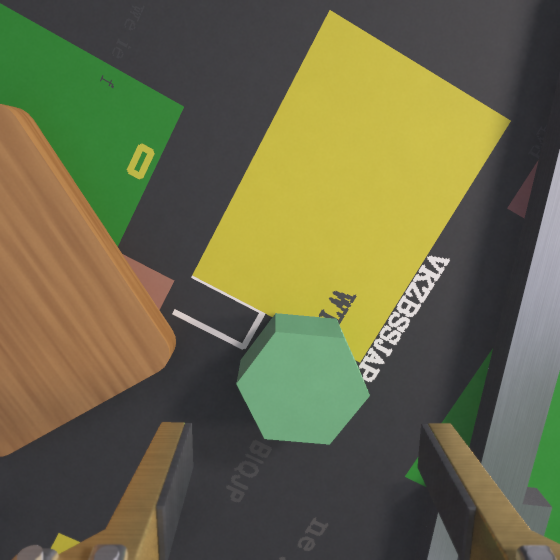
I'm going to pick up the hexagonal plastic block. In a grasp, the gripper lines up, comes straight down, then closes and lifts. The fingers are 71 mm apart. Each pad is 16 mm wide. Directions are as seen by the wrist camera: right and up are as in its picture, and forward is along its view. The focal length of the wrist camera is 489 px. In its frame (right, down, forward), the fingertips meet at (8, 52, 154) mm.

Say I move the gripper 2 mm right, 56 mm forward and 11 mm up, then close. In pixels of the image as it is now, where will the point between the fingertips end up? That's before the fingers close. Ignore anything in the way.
(304, 375)

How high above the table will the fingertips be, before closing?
12 mm

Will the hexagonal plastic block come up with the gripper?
Yes

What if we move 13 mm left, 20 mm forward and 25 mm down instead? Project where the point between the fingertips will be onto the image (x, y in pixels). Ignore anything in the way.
(266, 495)

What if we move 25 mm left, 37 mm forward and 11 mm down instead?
(237, 440)
